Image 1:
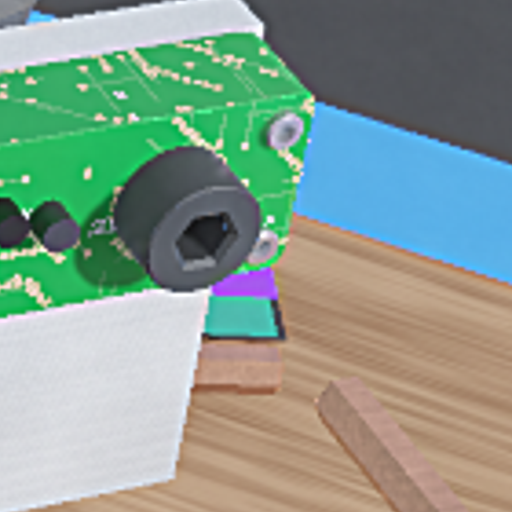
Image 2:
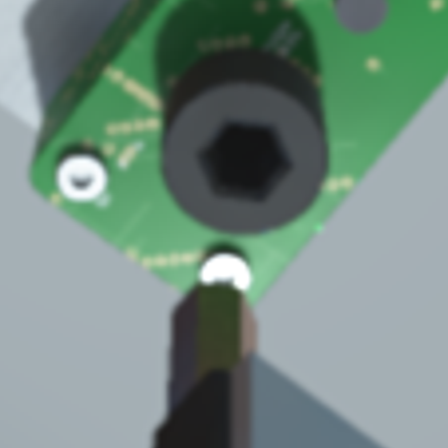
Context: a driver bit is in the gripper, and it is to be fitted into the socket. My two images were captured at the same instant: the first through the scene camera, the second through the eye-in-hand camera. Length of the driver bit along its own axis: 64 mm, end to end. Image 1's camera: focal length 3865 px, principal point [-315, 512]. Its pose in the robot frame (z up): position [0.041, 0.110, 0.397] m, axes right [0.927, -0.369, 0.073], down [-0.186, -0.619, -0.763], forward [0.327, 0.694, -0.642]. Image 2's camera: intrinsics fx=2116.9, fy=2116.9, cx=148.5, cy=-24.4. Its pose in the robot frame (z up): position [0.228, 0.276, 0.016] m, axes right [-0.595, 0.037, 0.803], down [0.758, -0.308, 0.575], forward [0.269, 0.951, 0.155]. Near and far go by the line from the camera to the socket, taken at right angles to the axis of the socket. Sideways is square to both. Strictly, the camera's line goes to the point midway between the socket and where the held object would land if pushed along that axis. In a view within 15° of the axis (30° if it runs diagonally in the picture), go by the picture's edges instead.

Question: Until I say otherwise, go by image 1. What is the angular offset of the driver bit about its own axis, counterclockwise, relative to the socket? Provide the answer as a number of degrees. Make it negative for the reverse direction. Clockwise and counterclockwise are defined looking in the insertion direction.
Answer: -2

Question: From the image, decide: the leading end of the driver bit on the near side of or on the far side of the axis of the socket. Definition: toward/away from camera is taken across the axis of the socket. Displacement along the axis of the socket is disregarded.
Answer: Far side

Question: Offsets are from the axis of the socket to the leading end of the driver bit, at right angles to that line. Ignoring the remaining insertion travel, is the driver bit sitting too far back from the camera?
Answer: Yes.
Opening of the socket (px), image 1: [205, 241]
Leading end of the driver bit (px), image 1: [337, 396]
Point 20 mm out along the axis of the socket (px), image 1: [270, 322]
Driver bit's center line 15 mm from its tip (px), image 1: [391, 462]
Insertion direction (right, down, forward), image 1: [-0.37, -0.62, 0.69]
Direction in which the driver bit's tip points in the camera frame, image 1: [-0.37, -0.62, 0.69]
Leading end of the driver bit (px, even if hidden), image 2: [214, 313]
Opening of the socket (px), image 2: [244, 160]
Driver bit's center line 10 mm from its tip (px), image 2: [213, 363]
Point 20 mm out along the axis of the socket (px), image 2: [245, 236]
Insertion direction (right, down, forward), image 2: [0.04, -0.31, 0.95]
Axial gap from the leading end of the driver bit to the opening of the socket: 3.58 cm
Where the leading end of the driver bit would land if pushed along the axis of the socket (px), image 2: [216, 166]
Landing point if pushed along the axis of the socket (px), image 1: [218, 249]
